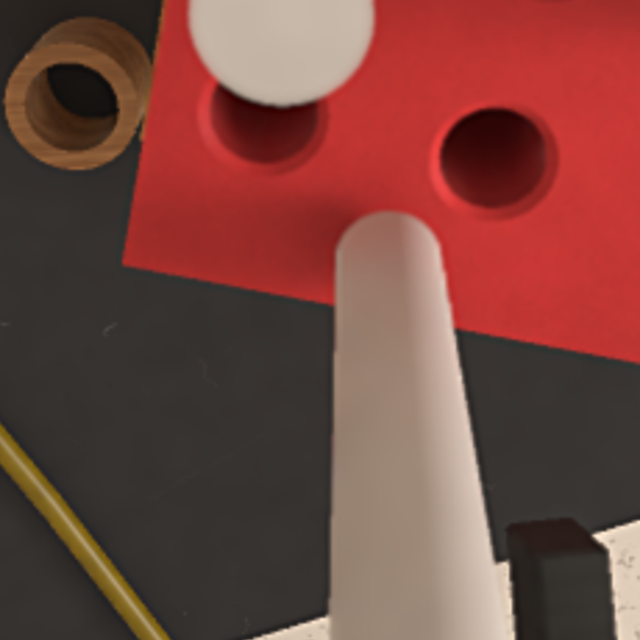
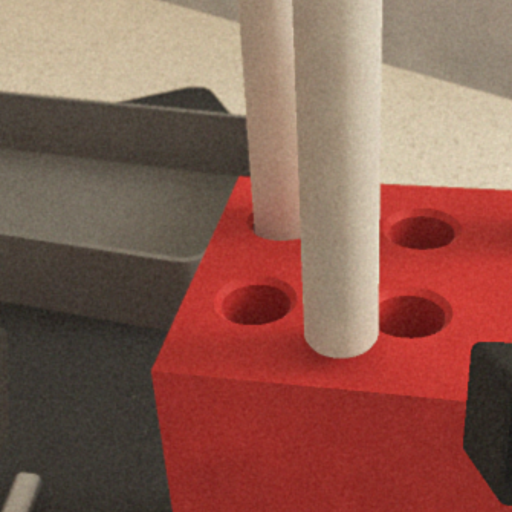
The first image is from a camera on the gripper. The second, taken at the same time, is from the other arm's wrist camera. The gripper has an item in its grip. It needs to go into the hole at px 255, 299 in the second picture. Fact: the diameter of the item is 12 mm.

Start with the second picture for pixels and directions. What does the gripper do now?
Move the item 14.2 mm to the left and 16.1 mm further from the camera. Then push it straight in.
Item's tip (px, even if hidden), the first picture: (387, 256)
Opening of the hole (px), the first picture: (263, 115)
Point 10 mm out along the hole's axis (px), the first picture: (257, 146)
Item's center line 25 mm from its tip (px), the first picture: (396, 360)
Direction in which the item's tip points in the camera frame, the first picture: [-0.01, -0.30, 0.95]
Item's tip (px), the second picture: (341, 337)
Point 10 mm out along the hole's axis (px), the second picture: (251, 252)
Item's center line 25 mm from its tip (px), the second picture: (339, 203)
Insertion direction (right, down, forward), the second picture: [0.08, 0.82, 0.56]
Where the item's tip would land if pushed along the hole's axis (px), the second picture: (341, 352)
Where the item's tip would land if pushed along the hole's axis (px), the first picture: (387, 245)

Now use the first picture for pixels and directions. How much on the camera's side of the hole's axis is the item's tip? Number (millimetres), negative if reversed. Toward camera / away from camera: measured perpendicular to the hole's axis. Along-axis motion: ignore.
-15.2

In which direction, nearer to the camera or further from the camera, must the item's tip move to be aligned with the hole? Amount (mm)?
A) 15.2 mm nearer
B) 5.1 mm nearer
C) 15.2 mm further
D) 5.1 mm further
A
